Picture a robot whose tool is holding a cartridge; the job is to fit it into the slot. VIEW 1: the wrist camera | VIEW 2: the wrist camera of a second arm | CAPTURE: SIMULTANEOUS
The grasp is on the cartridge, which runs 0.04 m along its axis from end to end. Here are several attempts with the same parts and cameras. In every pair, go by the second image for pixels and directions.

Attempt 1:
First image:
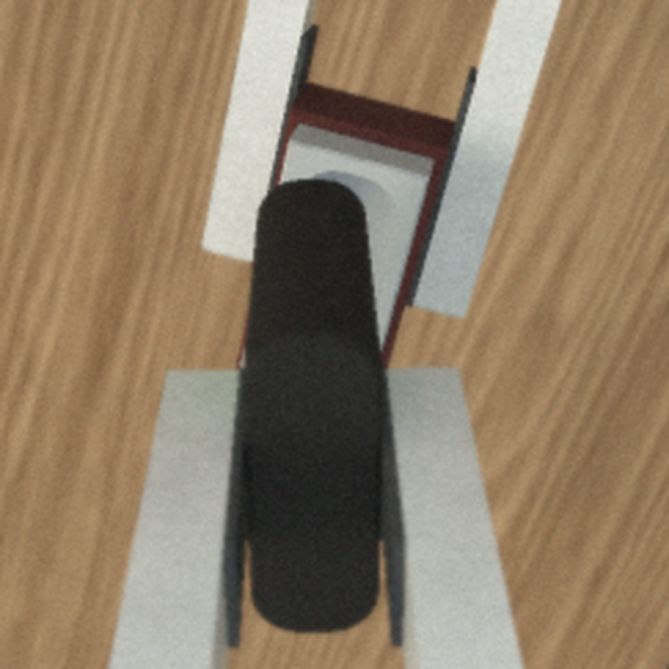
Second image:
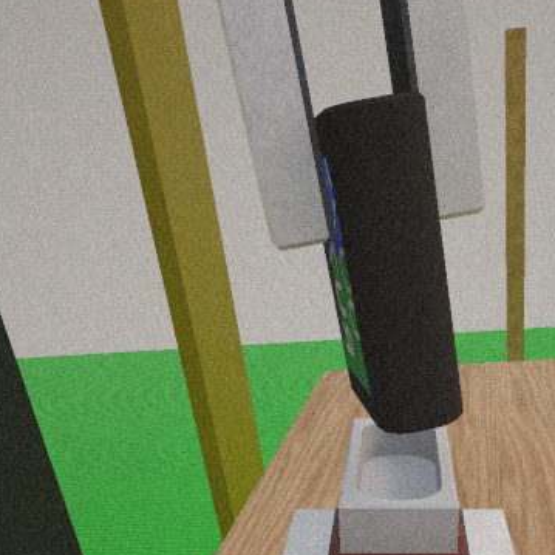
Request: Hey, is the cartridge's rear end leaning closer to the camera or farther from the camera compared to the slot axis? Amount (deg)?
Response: farther, 1°
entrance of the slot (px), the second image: (398, 455)
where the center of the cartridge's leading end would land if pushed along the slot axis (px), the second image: (402, 462)

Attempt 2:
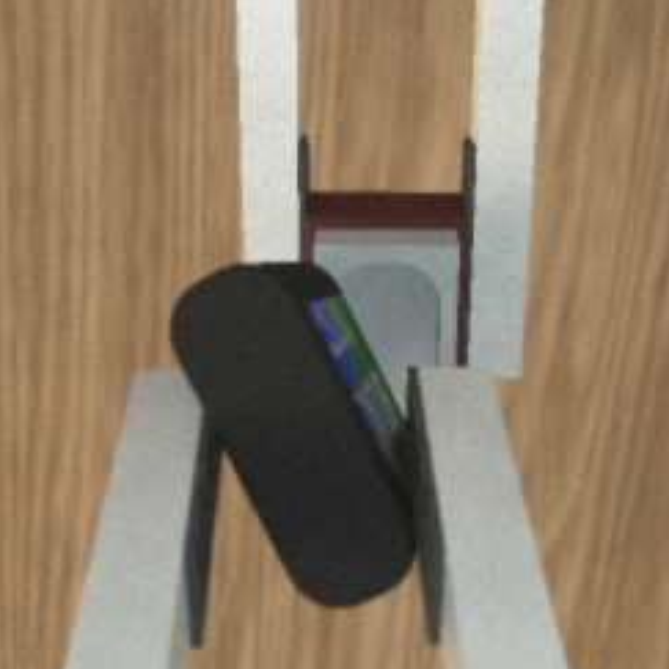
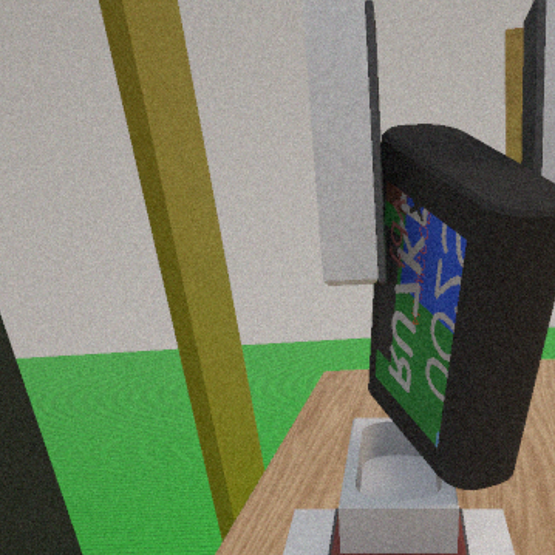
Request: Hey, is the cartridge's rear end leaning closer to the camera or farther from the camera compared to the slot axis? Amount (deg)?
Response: closer, 15°
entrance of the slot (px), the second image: (398, 455)
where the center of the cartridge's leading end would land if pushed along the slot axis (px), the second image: (435, 460)

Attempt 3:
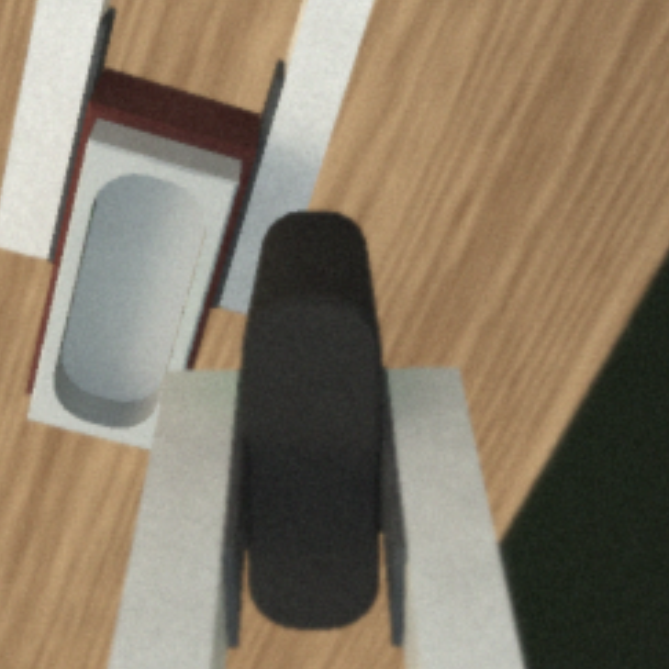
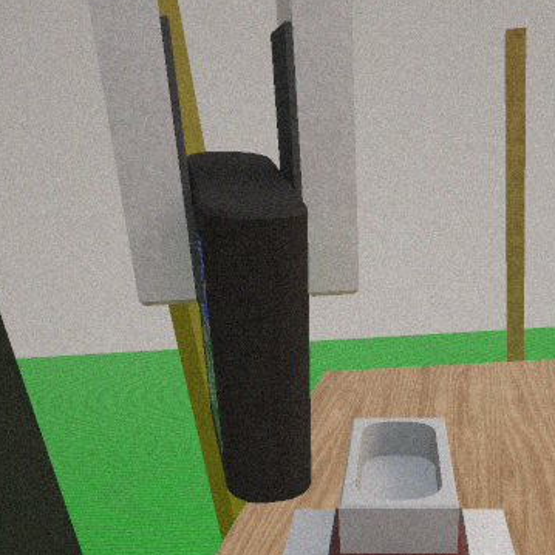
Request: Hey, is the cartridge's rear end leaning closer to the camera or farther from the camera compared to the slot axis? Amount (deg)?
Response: closer, 10°
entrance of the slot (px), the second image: (398, 455)
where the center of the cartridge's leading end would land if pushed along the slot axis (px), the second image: (259, 462)

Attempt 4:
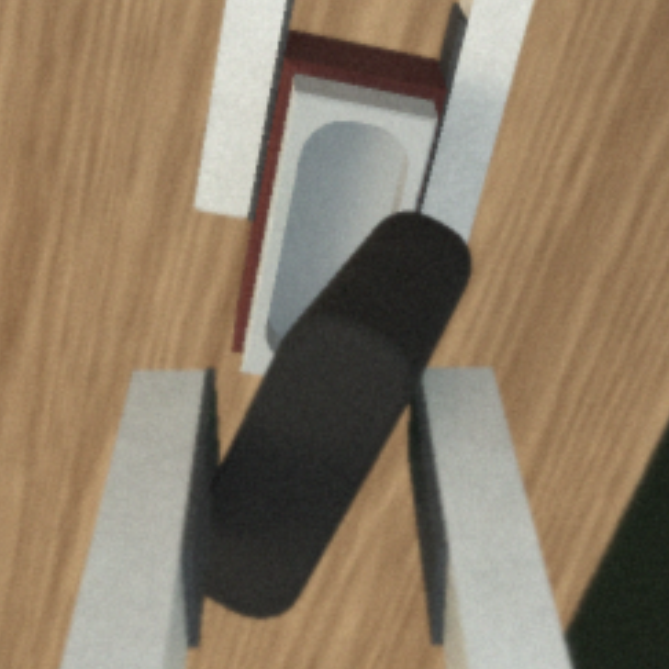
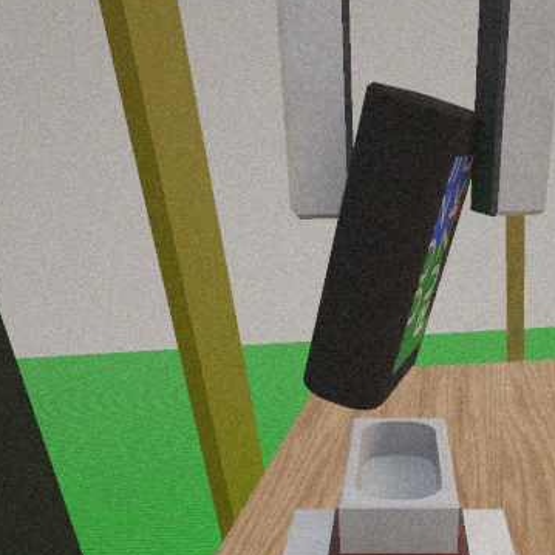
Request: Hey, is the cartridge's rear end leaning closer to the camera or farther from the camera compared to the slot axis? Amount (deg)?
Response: closer, 5°
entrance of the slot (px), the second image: (398, 455)
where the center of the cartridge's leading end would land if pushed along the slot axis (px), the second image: (365, 445)

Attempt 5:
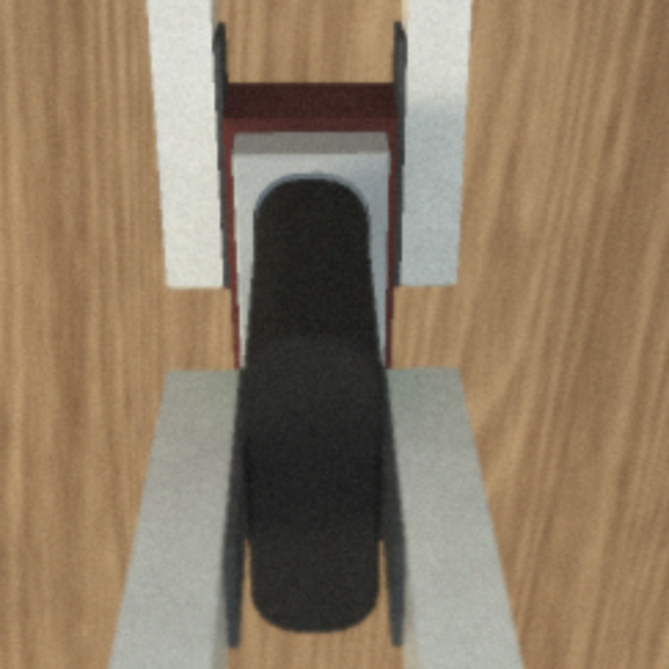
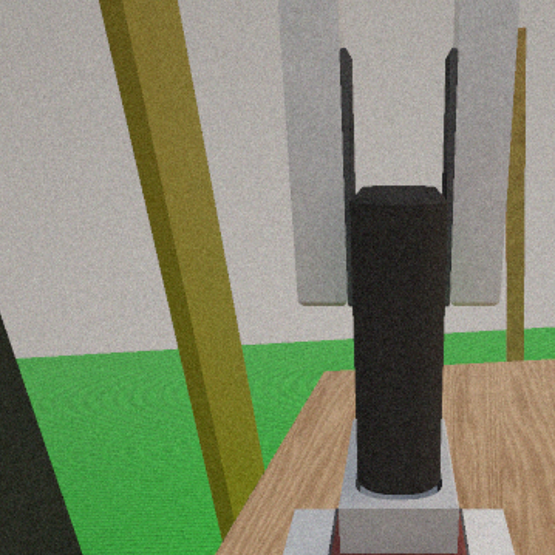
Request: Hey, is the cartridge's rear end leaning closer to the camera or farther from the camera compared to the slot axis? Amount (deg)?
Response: 0°
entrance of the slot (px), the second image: (398, 455)
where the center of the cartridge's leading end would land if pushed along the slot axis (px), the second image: (398, 455)

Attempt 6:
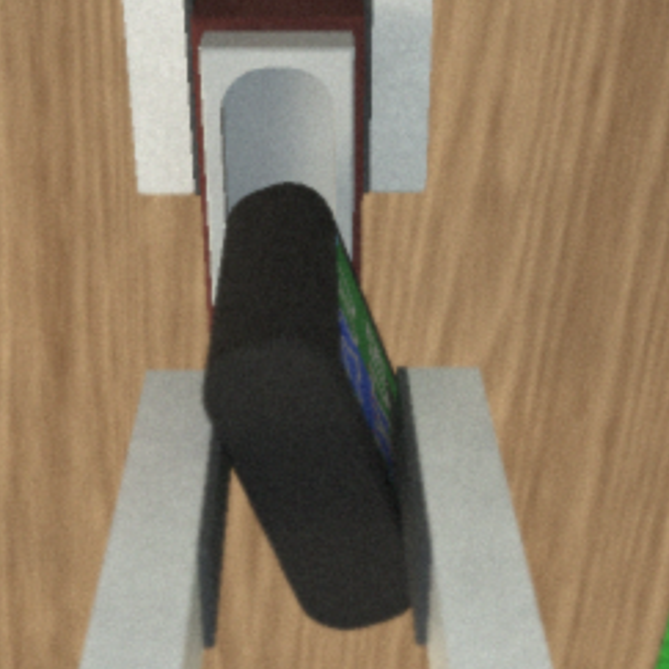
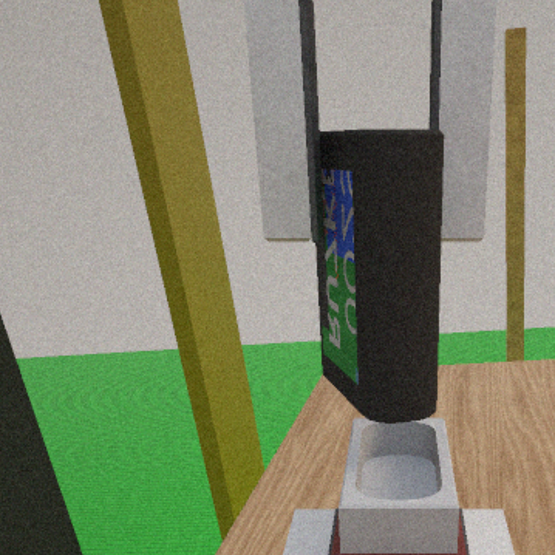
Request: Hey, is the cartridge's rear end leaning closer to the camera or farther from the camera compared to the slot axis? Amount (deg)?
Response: 0°
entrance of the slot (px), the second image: (398, 455)
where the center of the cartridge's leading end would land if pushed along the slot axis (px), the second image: (376, 435)
